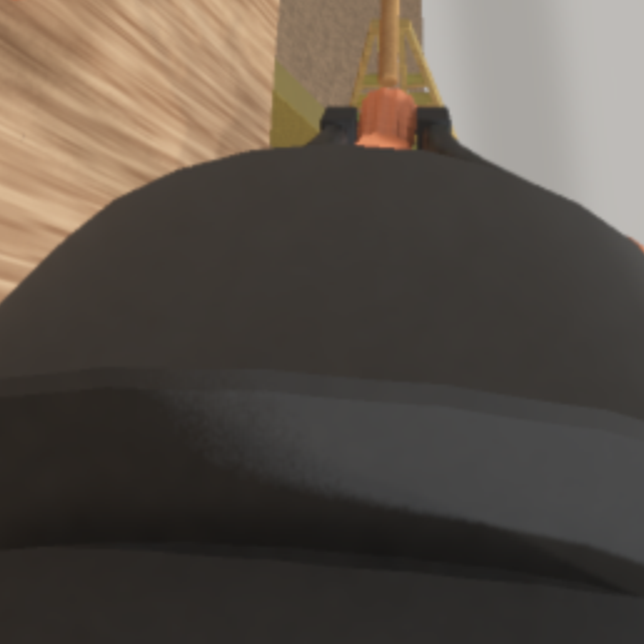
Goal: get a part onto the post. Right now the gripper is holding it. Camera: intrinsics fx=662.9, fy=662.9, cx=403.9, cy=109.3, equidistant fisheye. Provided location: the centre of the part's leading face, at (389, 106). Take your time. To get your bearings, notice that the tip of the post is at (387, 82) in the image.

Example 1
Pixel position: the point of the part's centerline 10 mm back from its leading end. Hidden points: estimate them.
(385, 134)
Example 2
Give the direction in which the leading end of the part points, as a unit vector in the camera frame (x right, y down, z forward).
[0.09, -0.76, 0.64]
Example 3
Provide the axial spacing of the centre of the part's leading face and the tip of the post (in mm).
11 mm
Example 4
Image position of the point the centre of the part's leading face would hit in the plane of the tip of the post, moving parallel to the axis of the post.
(390, 76)
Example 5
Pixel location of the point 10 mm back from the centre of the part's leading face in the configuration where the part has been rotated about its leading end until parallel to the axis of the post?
(389, 134)
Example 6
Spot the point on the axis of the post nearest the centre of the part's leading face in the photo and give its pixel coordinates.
(387, 111)
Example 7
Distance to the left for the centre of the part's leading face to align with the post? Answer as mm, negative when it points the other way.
1
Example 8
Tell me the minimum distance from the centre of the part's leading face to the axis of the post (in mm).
2 mm
